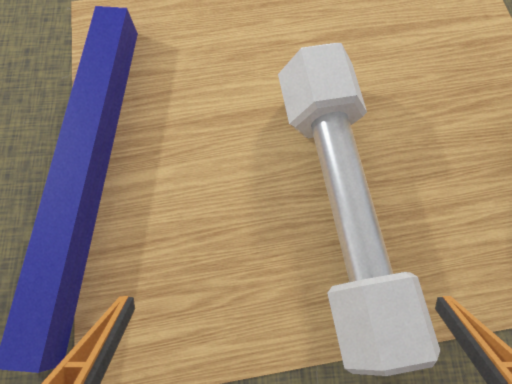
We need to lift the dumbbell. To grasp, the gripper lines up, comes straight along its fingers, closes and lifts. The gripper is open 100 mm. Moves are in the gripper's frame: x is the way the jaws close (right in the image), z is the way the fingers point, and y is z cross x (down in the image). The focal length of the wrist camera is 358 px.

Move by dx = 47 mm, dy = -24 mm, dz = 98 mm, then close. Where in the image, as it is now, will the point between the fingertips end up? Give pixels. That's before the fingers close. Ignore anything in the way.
[355, 153]

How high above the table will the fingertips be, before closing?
42 mm

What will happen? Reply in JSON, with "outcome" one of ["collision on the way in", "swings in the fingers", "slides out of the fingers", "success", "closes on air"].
{"outcome": "closes on air"}

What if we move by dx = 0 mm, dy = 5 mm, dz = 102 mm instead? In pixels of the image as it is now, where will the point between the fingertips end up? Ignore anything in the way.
[271, 198]

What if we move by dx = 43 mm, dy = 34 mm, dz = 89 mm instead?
[343, 251]

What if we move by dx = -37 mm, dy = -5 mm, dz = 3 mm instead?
[175, 283]

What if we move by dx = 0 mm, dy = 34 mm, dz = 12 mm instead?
[280, 351]
